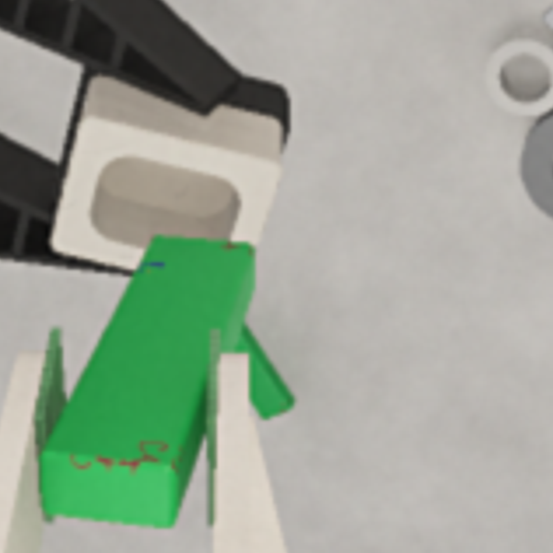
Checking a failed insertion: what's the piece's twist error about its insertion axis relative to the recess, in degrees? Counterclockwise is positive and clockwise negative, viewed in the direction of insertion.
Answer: 15°
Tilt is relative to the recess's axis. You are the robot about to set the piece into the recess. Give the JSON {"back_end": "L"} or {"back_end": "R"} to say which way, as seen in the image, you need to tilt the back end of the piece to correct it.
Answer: {"back_end": "R"}
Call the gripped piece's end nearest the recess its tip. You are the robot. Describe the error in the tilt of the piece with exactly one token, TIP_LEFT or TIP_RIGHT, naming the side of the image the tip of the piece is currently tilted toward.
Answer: TIP_RIGHT
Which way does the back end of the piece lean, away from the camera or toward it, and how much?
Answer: Toward the camera, 8 degrees.
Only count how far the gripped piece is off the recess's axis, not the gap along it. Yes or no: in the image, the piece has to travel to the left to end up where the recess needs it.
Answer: Yes
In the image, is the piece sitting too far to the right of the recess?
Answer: Yes
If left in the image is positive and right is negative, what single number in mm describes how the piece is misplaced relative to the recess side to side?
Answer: -6.0 mm
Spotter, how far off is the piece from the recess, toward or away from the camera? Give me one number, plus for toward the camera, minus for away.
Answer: +8.6 mm
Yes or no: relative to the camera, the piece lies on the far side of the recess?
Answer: No
